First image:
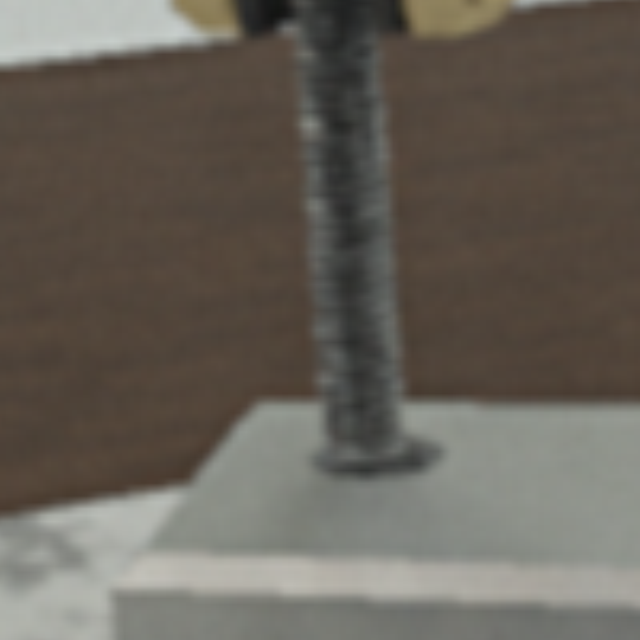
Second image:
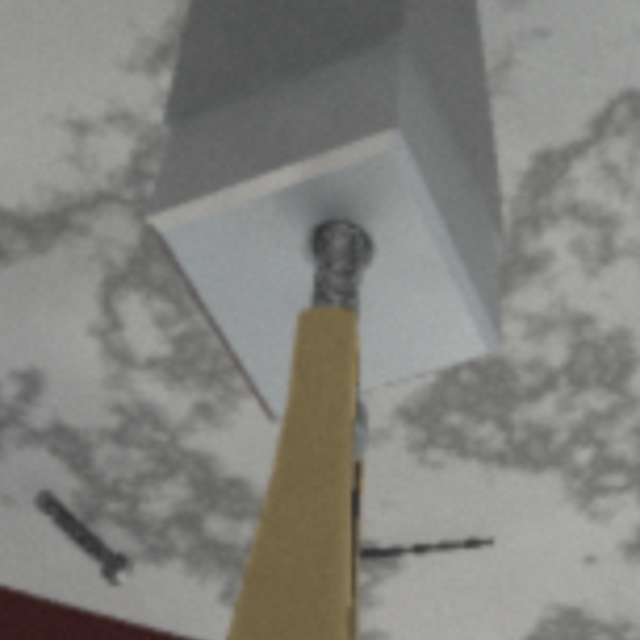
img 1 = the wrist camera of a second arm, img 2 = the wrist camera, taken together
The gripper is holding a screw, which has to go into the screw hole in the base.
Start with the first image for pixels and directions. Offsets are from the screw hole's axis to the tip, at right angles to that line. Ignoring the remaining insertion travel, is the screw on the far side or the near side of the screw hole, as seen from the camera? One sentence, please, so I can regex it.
It is on the far side.
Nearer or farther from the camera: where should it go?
nearer
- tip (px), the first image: [364, 449]
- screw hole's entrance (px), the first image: [377, 456]
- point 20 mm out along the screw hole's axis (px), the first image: [360, 179]
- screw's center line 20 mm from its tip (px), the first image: [345, 174]
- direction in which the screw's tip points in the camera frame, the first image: [0.11, 0.96, 0.26]
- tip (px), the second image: [341, 241]
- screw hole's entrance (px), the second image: [338, 249]
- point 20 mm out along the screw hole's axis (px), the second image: [330, 344]
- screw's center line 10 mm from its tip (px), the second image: [337, 286]
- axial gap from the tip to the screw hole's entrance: 0.2 mm
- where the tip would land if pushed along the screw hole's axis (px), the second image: [341, 240]
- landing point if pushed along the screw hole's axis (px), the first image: [364, 451]
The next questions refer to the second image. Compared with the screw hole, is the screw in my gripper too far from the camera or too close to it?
It's too close to the camera.
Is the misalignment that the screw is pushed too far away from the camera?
No
